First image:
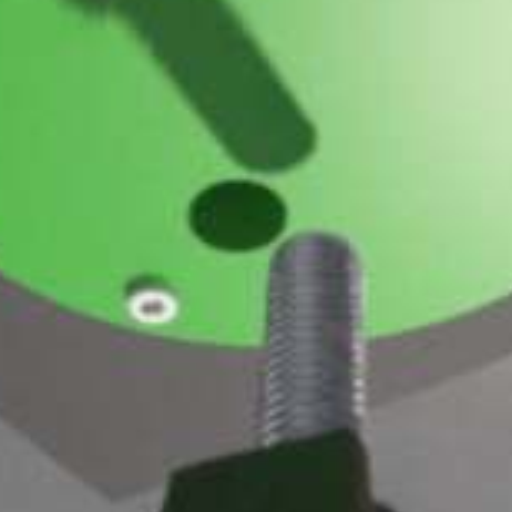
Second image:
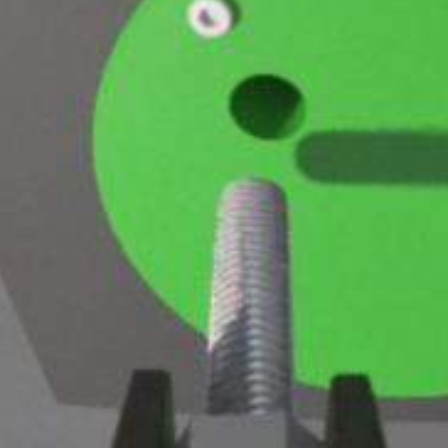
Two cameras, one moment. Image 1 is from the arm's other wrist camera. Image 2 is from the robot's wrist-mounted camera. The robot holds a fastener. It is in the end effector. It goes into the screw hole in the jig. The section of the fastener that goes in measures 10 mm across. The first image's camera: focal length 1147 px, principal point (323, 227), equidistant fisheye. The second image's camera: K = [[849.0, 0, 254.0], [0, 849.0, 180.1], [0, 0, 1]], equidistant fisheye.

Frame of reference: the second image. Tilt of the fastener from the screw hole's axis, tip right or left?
left
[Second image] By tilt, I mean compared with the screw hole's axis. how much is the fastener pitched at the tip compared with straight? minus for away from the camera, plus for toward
-3°
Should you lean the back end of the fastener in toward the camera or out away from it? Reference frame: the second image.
away
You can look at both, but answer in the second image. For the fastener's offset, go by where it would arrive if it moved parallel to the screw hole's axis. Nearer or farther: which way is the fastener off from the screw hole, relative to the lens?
Farther
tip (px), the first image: (315, 266)
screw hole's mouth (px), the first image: (237, 217)
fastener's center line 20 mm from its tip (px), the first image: (312, 404)
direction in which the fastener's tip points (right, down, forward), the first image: [0.01, -0.59, 0.80]
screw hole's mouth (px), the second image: (267, 108)
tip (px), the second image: (254, 203)
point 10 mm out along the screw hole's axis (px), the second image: (256, 148)
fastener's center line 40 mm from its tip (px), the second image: (249, 440)
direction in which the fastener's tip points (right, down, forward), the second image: [0.01, -0.59, 0.80]
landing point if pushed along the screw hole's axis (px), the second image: (265, 157)
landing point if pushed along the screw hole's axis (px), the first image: (310, 194)
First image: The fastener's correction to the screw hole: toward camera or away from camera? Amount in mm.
Away from camera, 3 mm.
